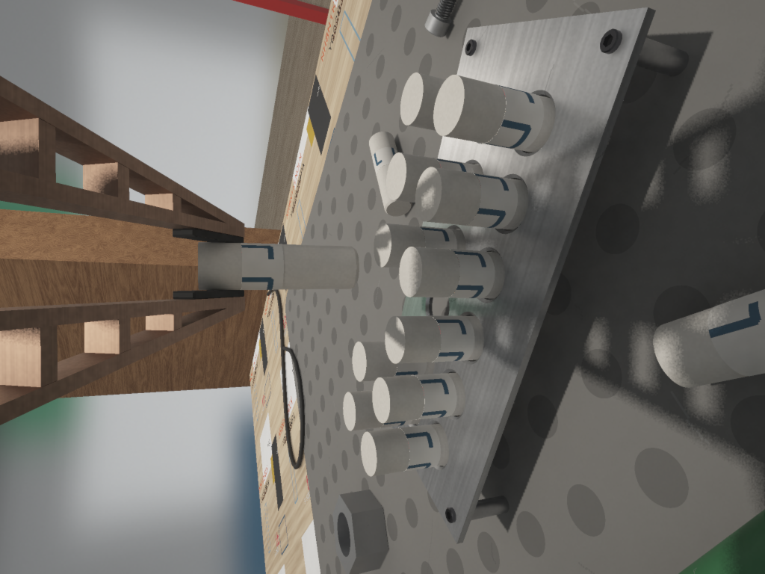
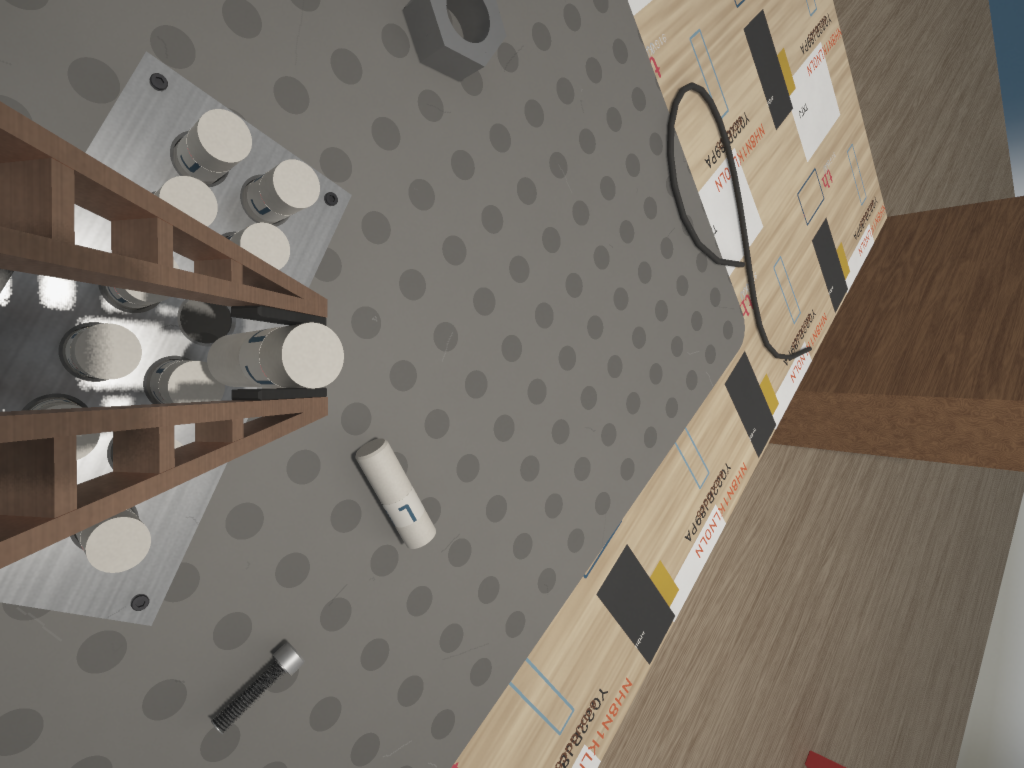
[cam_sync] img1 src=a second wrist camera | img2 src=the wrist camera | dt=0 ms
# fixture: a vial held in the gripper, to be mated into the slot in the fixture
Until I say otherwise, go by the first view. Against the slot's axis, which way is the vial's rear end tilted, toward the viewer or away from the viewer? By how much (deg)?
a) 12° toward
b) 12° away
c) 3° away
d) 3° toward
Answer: c

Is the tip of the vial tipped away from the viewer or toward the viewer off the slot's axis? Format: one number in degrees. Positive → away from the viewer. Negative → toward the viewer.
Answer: -3

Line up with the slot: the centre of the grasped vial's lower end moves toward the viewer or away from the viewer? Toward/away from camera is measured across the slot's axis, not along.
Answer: Away

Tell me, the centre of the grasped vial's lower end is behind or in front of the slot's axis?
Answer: In front

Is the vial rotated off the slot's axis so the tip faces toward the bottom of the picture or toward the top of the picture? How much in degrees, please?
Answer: Up, 2°

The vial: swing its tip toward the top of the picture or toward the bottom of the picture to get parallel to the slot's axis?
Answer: Down

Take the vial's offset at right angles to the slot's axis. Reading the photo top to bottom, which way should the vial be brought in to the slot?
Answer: Toward the bottom
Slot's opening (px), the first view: [436, 306]
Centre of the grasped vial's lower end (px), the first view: [353, 267]
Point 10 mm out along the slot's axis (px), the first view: [409, 306]
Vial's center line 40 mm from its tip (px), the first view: [208, 266]
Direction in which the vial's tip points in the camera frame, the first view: [0.94, -0.01, 0.35]
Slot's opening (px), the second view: [207, 319]
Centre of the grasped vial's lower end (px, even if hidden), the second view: [233, 360]
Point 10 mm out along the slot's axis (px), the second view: [217, 317]
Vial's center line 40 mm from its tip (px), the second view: [308, 355]
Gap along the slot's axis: 29.5 mm
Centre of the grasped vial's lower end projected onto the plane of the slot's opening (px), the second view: [201, 360]
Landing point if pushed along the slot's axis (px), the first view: [440, 271]
